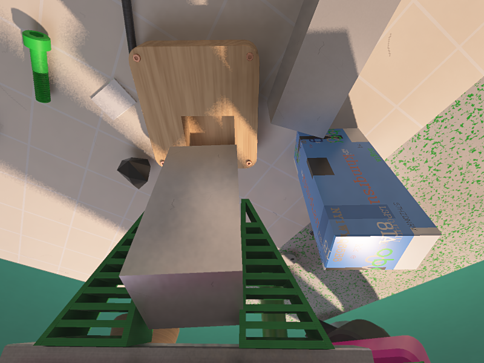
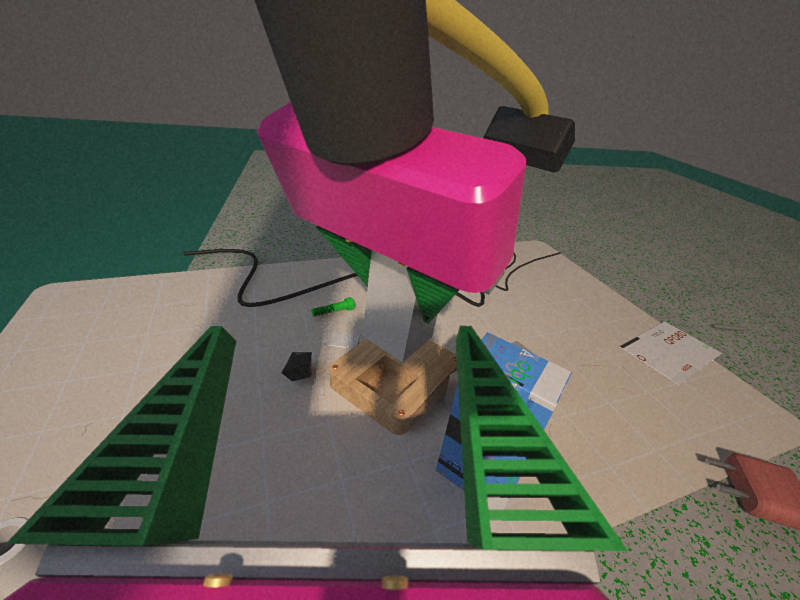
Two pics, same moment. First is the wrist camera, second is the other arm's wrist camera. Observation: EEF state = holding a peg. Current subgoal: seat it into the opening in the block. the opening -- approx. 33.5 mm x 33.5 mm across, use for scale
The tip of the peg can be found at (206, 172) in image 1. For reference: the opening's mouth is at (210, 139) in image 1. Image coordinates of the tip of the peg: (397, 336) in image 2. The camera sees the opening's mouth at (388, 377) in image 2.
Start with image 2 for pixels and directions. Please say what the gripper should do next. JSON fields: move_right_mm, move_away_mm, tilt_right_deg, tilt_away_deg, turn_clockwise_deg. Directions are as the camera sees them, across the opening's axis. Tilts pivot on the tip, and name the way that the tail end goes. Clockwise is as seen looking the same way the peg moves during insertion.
{"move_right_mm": -3.5, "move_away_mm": 0.2, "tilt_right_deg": -3, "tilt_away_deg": 1, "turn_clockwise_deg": 0}
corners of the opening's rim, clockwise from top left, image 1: (181, 116), (234, 115), (235, 160), (188, 160)
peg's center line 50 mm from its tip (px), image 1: (196, 249)
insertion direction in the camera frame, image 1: [0.01, -0.62, 0.78]
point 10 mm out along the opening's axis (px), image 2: (389, 367)
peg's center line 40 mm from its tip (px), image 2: (406, 286)
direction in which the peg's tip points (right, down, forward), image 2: [-0.14, 0.80, 0.58]
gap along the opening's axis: 0.040 m
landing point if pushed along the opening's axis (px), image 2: (393, 378)
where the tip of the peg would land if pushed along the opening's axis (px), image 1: (214, 137)
